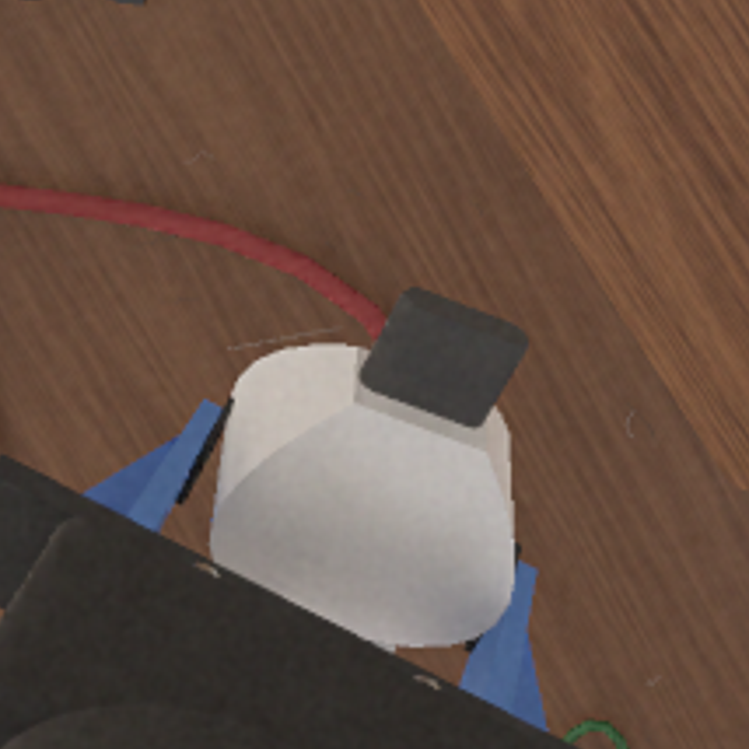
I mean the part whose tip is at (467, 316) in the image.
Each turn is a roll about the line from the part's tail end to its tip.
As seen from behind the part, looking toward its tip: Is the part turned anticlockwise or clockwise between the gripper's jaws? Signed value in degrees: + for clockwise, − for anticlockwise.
12
